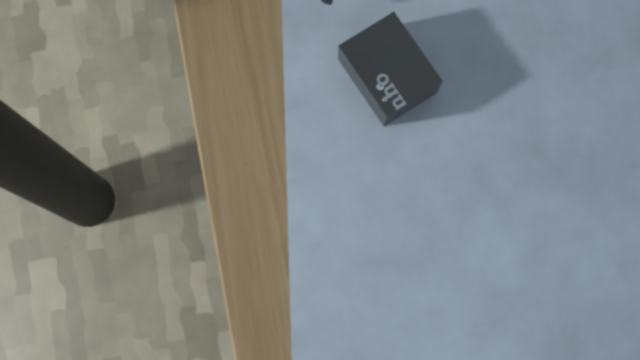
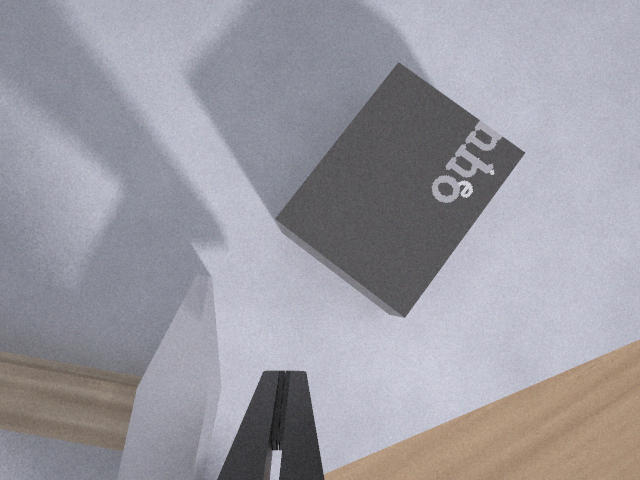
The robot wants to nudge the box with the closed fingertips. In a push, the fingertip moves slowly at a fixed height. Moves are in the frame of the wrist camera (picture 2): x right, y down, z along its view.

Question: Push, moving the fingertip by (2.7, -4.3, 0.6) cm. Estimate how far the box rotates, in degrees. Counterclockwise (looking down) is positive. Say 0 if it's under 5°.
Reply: 0

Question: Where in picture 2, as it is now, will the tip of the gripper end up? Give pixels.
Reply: (363, 245)

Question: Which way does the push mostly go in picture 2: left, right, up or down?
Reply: up

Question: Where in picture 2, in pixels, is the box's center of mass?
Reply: (393, 196)

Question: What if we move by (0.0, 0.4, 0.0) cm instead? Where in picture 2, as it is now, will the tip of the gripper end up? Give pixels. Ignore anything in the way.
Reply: (285, 387)
